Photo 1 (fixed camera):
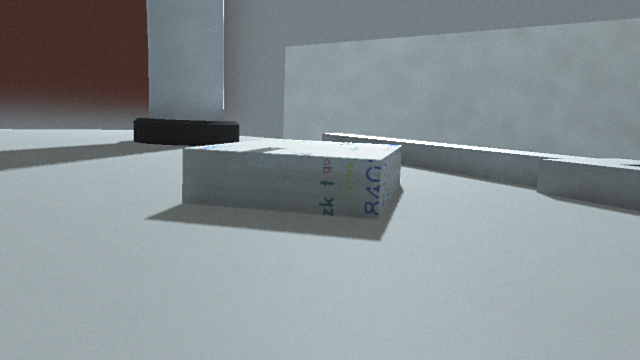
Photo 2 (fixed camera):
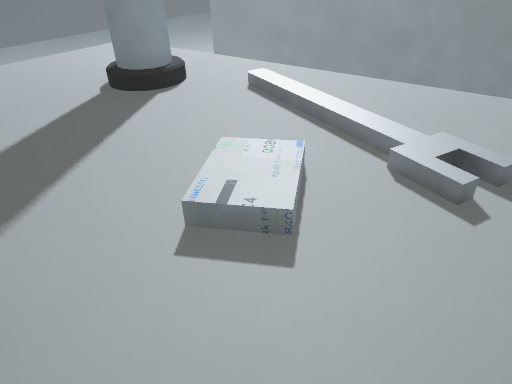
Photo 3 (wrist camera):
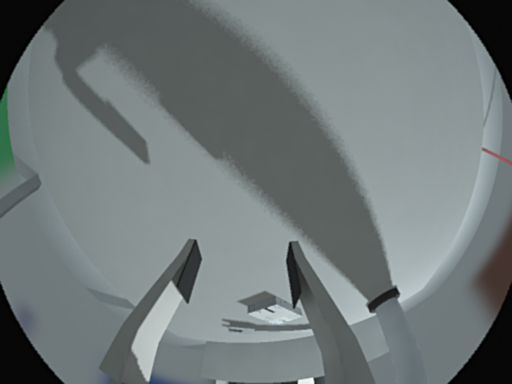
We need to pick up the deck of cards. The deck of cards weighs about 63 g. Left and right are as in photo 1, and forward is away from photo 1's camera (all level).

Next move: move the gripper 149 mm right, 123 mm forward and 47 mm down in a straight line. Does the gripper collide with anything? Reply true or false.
true
